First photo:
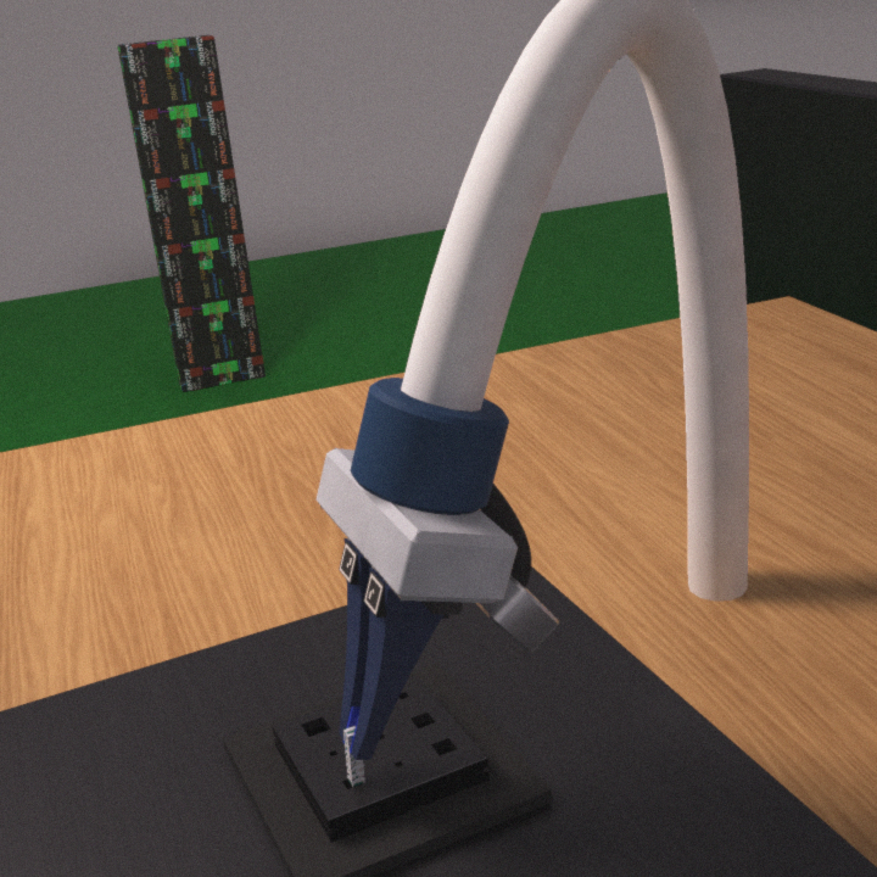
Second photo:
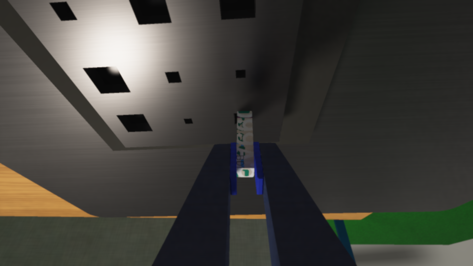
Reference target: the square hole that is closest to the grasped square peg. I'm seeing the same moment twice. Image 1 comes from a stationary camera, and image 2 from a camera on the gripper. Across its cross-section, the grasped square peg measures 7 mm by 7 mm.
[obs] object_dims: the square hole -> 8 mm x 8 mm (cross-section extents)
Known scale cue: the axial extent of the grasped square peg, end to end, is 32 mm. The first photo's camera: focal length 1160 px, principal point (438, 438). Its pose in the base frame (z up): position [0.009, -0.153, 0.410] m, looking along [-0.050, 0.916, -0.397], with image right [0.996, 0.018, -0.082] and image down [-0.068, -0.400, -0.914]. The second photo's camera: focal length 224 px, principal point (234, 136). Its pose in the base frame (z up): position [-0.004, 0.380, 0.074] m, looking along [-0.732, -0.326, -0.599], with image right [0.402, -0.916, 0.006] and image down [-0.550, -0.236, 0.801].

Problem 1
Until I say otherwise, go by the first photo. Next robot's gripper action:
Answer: Shift the grasped square peg 2.5 mm left. Then guide it straight in.
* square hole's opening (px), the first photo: (351, 782)
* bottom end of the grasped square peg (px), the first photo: (356, 781)
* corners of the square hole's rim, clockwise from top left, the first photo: (342, 780), (355, 775), (361, 783), (347, 789)
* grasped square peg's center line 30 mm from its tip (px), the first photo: (352, 733)
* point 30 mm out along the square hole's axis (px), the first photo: (345, 736)
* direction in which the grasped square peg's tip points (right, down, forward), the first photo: [0.05, 0.93, 0.36]
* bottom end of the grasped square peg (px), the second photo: (244, 116)
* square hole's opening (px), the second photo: (242, 118)
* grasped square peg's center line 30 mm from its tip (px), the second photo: (245, 168)
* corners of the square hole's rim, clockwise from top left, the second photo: (234, 113), (250, 113), (250, 123), (235, 124)
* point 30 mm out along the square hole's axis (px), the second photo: (244, 172)
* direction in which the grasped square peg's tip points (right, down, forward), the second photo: [0.02, -0.78, 0.63]
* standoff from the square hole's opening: 0.4 mm
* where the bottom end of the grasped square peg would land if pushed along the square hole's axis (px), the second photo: (244, 115)
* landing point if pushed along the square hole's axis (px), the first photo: (356, 781)

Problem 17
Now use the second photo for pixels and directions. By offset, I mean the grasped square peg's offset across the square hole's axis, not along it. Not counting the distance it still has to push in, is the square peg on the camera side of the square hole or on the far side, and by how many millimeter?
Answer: On the camera side, 2.4 mm.

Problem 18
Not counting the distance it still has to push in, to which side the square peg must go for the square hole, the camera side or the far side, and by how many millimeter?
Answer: To the far side, 2.4 mm.
